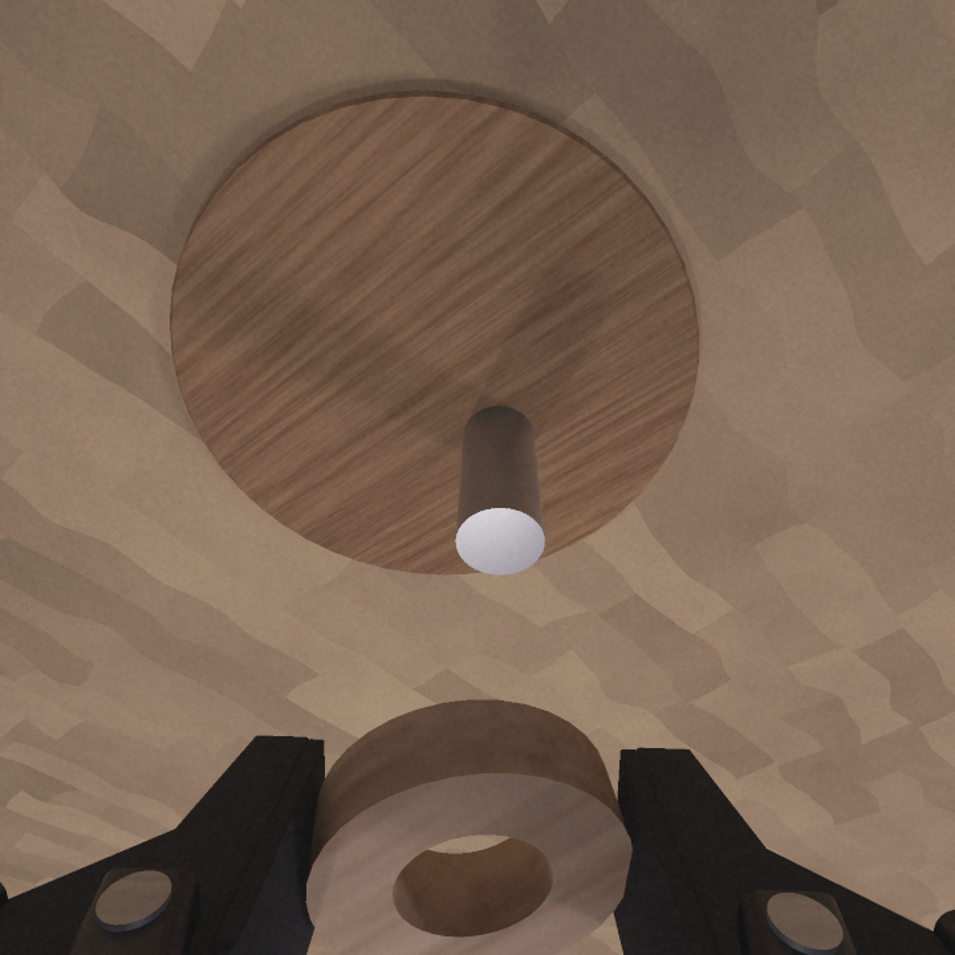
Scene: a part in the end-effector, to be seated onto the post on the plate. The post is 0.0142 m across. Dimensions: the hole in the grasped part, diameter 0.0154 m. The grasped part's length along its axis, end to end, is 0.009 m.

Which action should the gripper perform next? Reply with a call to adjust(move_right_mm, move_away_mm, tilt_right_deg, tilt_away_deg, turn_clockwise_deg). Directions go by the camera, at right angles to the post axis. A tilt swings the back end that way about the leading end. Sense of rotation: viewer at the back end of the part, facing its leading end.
adjust(4.2, -0.4, -8, 10, 0)
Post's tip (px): (500, 542)
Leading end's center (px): (465, 806)
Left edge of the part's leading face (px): (317, 821)
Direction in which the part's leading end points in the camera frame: [-0.11, -0.43, 0.90]
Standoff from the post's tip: 41.8 mm
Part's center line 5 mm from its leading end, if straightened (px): (463, 856)
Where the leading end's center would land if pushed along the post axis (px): (474, 544)
